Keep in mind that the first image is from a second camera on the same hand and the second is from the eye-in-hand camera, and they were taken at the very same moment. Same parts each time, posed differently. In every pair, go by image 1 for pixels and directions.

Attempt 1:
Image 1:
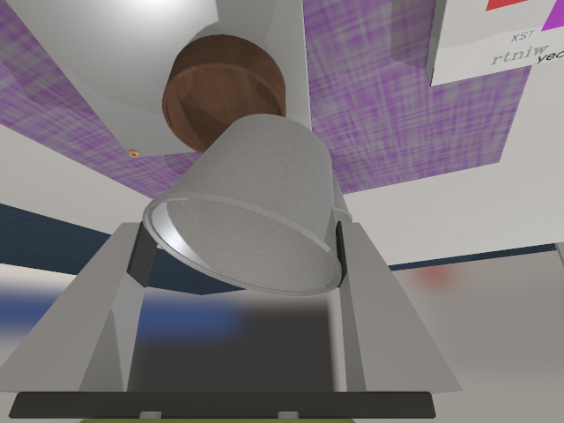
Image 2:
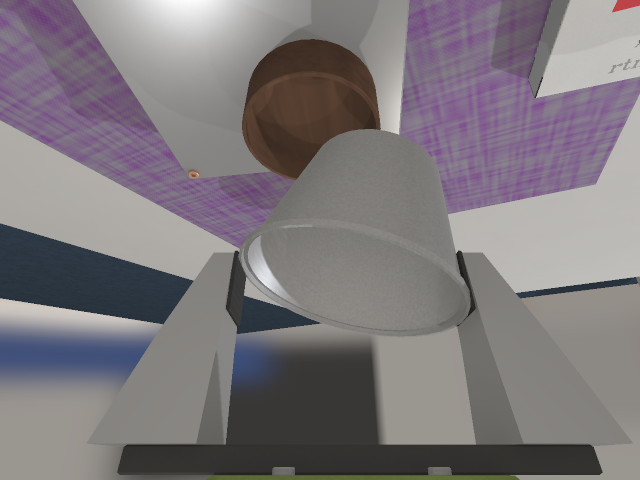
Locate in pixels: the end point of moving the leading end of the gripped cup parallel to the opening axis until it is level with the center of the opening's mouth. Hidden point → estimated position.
[277, 123]

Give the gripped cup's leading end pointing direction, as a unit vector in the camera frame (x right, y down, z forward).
[0.25, -0.82, 0.52]

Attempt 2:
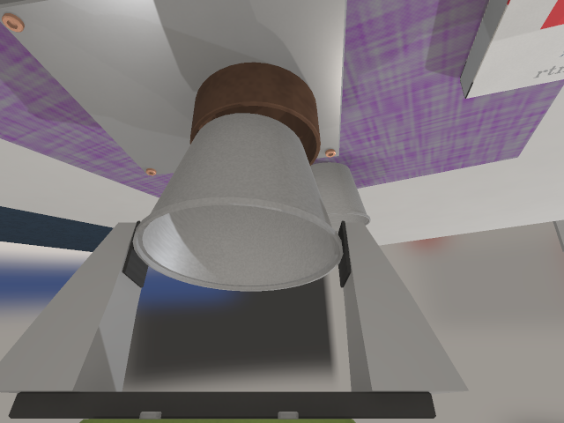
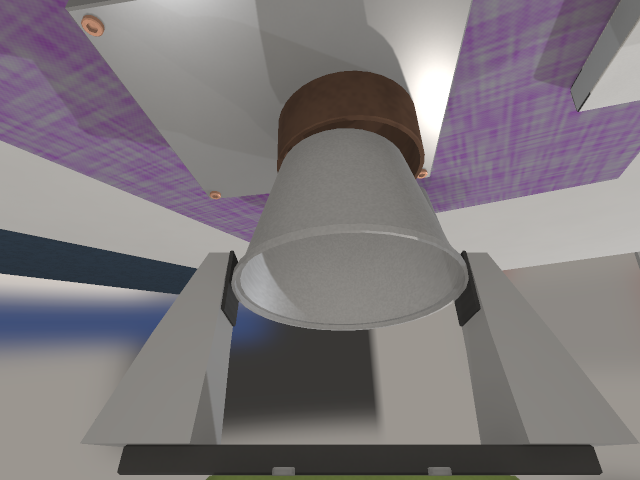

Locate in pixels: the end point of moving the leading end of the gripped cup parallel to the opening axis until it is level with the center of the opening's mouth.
[249, 151]

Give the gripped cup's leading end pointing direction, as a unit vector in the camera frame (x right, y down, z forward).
[0.00, -0.84, 0.54]

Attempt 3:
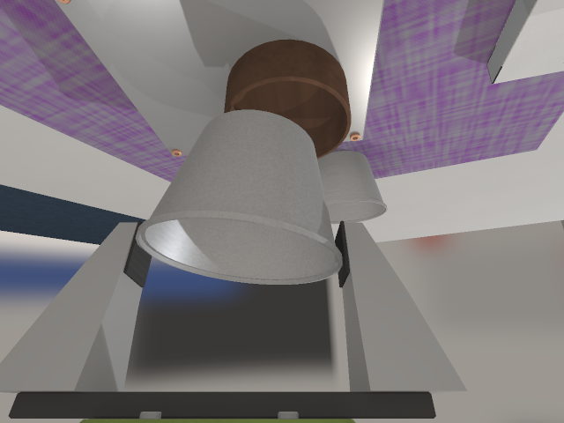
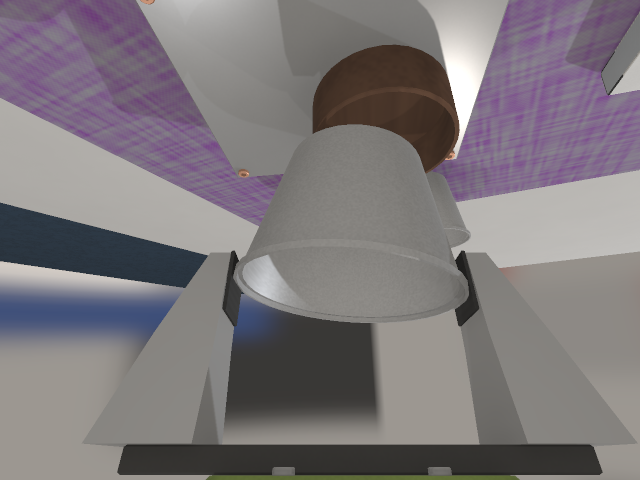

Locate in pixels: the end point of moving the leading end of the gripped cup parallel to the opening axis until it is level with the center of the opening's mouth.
[259, 127]

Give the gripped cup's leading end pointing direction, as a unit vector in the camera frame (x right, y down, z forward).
[0.09, -0.89, 0.45]
